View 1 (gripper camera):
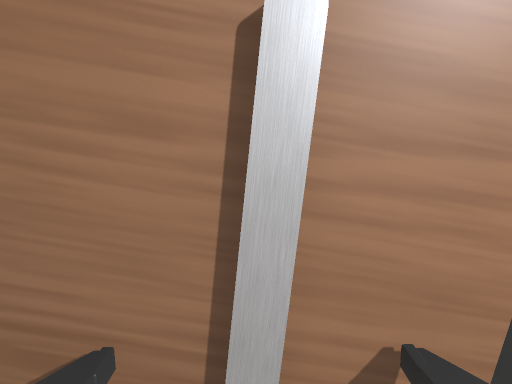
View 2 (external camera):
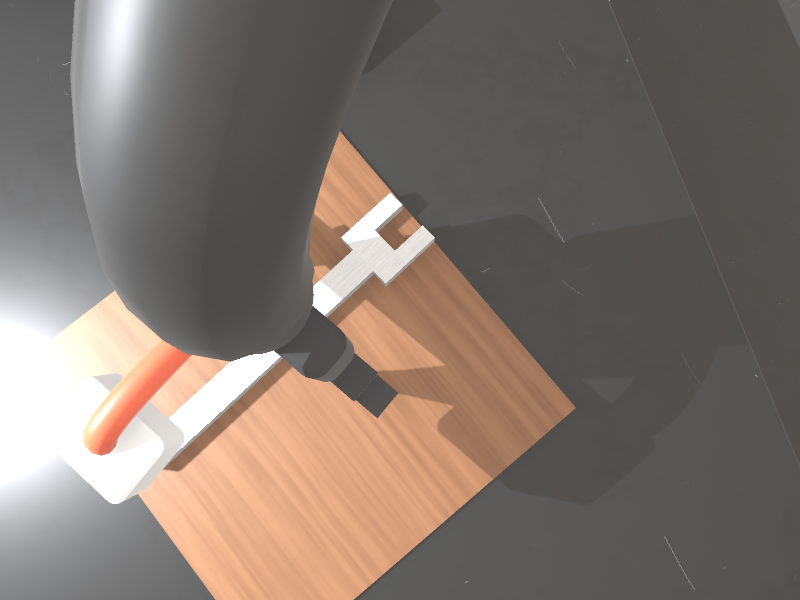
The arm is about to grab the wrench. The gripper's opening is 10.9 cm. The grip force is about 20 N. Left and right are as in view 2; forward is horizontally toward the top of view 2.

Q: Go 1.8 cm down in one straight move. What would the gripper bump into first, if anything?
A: The table
